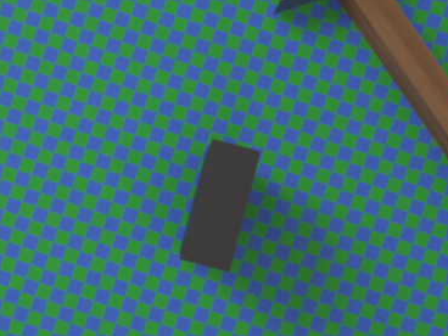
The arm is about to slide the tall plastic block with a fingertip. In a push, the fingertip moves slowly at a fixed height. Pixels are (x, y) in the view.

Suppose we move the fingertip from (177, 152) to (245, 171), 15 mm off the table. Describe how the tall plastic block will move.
It slides, and turns clockwise by about 45° (seen from above).
